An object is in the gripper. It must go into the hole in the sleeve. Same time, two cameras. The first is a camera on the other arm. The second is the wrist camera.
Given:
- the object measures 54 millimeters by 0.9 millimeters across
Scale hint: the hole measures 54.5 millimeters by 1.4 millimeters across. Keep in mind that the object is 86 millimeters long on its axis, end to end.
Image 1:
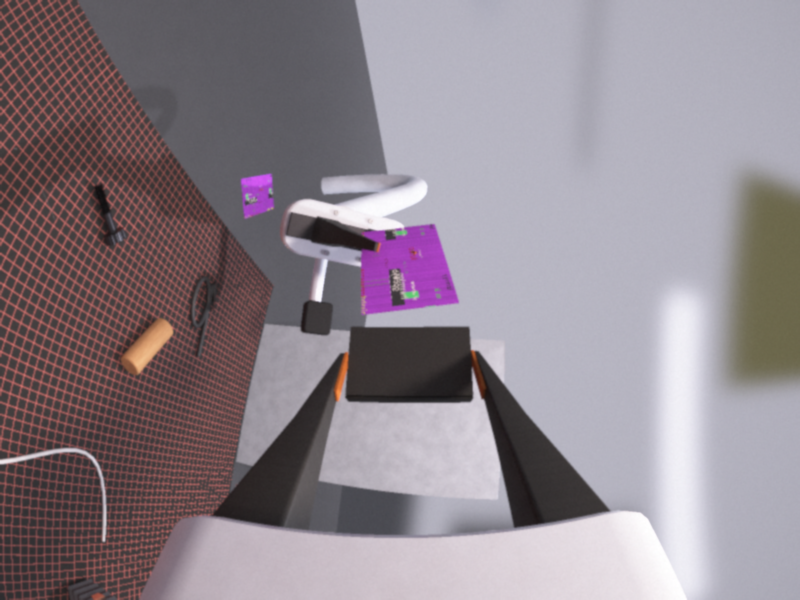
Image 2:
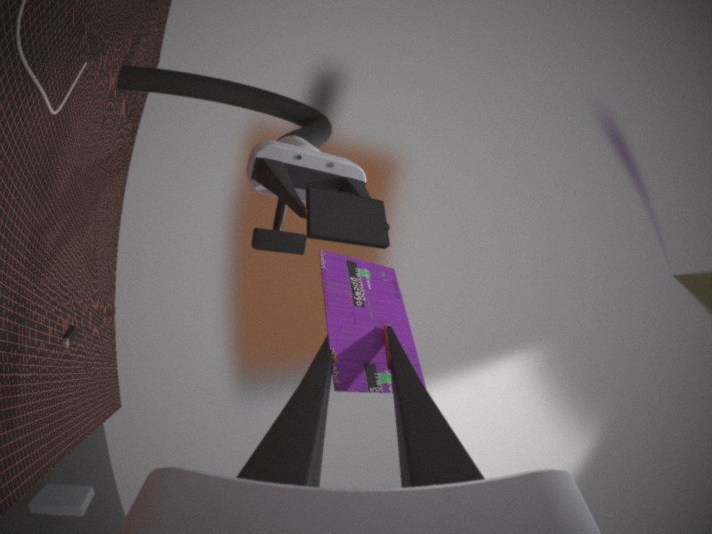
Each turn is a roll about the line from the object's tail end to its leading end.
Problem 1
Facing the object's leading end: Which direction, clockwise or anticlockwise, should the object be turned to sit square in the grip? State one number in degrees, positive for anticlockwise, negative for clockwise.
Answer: -30

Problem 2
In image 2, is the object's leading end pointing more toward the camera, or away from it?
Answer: Away

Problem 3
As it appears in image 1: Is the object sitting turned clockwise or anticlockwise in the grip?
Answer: Anticlockwise

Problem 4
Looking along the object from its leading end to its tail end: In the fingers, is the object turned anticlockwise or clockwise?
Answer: Anticlockwise

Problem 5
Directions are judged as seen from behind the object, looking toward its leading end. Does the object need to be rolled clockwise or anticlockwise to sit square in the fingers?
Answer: Anticlockwise
